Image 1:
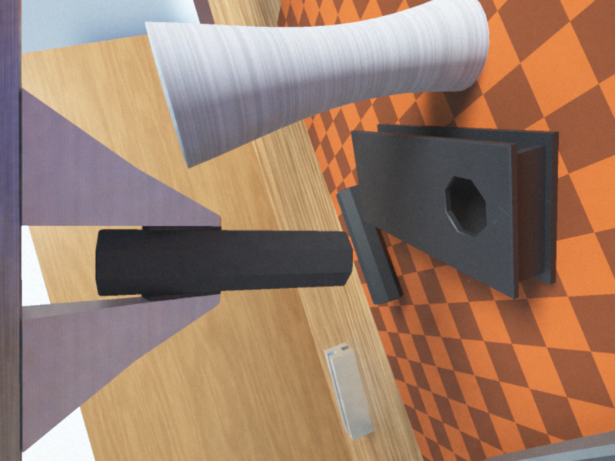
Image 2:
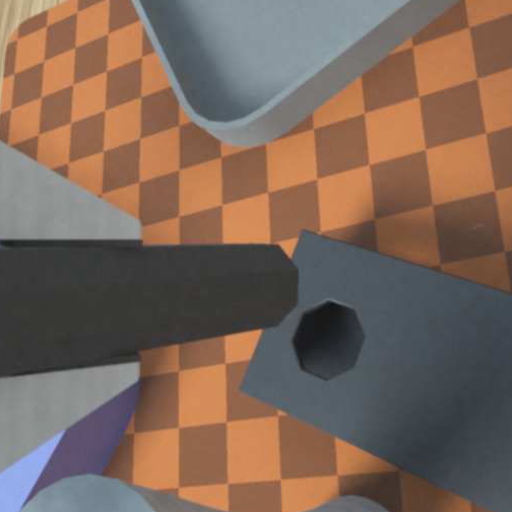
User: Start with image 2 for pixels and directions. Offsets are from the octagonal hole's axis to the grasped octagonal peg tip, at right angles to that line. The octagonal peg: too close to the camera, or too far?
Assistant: Too close
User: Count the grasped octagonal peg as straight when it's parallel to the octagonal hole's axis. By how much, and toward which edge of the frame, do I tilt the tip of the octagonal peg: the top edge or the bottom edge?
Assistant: 17.3° toward the bottom edge
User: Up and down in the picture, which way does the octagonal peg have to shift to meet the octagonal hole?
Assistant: Down
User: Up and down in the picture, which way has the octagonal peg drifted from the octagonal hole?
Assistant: Up
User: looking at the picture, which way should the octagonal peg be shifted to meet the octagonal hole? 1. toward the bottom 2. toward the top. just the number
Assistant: 1
